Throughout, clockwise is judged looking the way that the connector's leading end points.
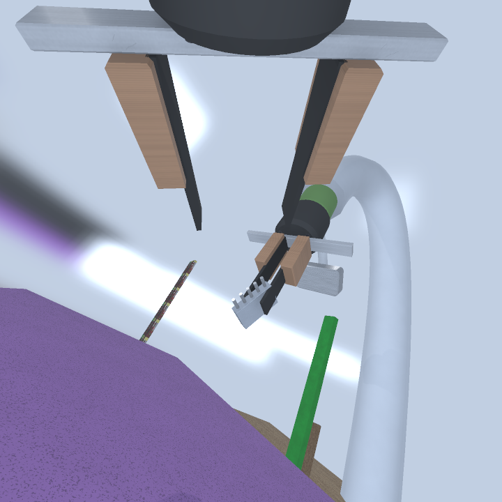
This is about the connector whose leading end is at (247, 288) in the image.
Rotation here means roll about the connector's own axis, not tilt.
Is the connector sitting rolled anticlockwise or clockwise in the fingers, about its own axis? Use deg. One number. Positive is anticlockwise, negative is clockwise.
23
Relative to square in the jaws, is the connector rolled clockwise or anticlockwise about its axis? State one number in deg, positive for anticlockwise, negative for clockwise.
23
